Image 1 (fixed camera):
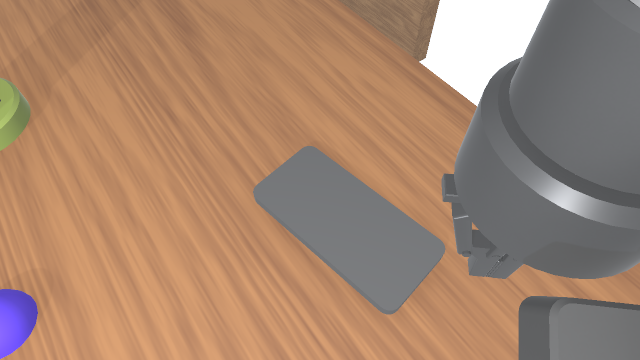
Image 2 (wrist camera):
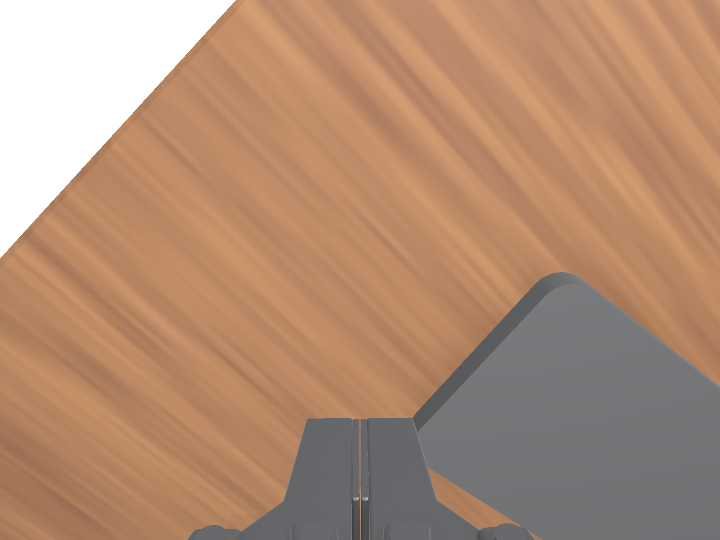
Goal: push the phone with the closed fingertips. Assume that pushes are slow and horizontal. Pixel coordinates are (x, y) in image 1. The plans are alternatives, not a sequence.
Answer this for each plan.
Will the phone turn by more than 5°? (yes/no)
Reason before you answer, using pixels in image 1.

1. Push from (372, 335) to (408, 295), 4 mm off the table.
Center of mass: (344, 220)
Looking along the push, its line passes 69 mm right of the center of mass.
Pushing on the right turns it counterclockwise.
Answer: yes

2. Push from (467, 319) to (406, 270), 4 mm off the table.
Center of mass: (344, 220)
The line of the push goes through the center of mass.
That leaves almost no lever to turn it.
Answer: no

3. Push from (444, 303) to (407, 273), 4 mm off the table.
Center of mass: (344, 220)
Looking along the push, its line passes 1 mm left of the center of mass.
That leaves almost no lever to turn it.
Answer: no
